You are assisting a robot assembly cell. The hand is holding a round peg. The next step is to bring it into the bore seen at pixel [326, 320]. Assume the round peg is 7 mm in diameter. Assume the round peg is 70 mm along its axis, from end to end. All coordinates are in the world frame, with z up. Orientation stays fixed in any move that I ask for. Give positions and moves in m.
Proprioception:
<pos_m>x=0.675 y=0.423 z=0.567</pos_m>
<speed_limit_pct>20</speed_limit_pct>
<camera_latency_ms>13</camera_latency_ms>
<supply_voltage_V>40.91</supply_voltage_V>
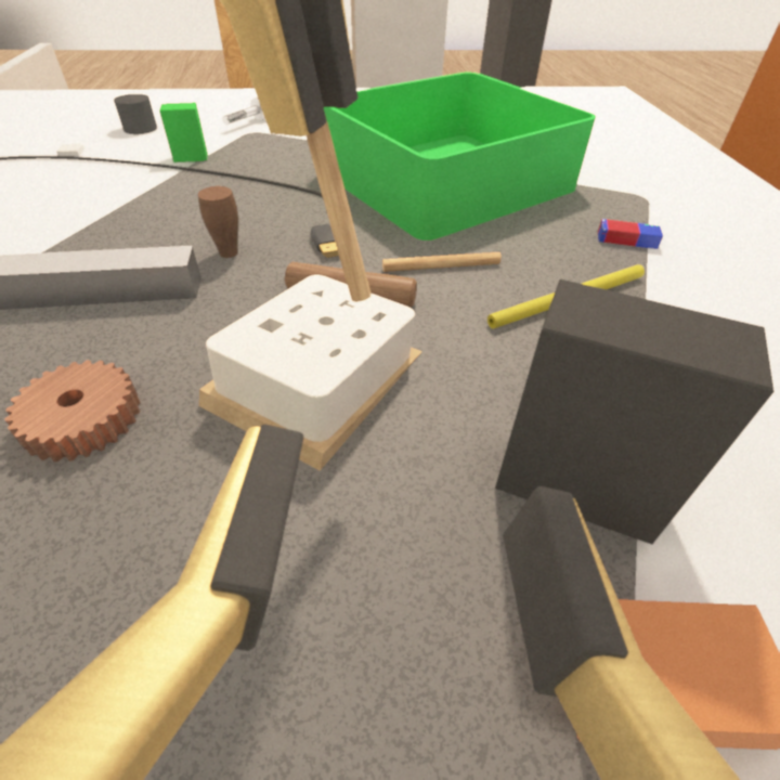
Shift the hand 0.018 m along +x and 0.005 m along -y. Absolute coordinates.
x=0.693 y=0.418 z=0.567
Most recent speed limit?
20%
